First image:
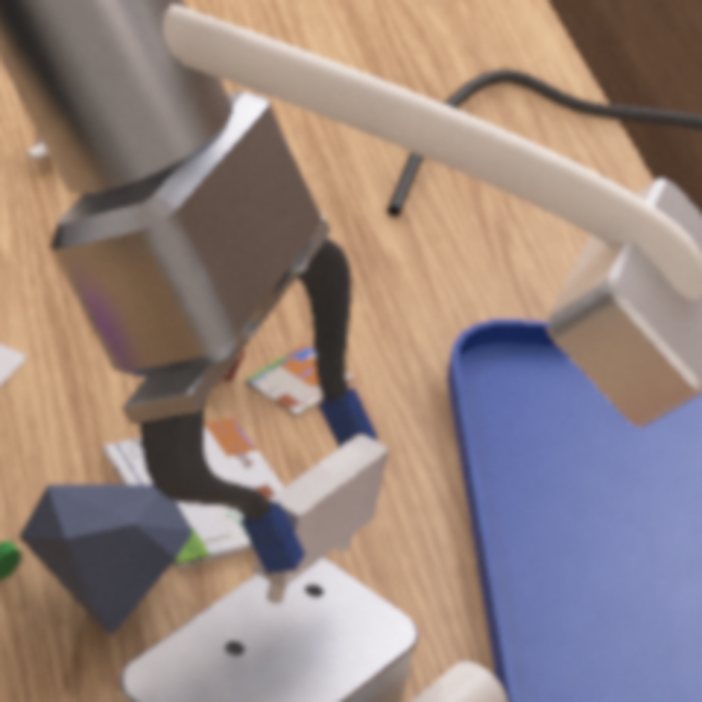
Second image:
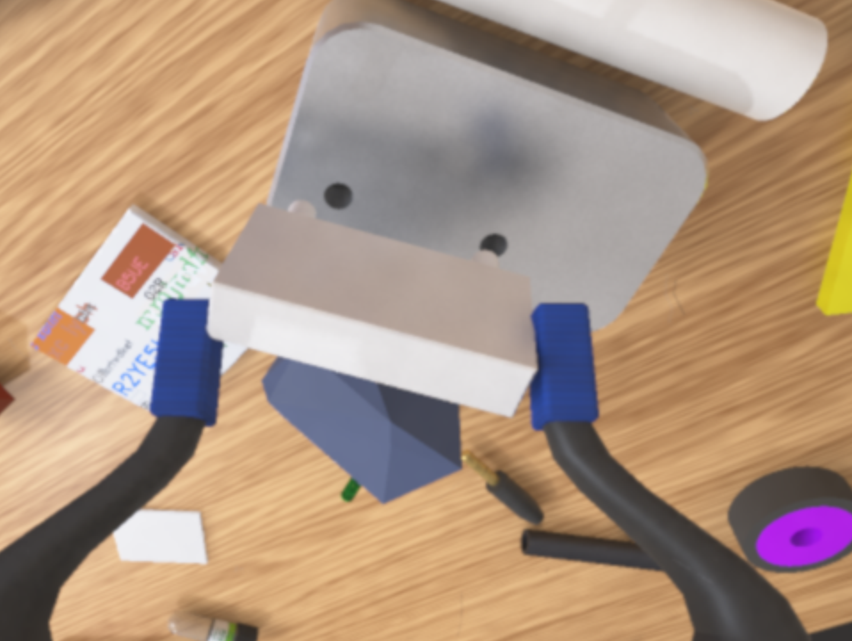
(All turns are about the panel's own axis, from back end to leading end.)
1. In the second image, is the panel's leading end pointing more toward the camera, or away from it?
away

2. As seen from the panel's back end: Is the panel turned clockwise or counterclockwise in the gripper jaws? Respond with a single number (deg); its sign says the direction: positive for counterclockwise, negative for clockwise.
-12
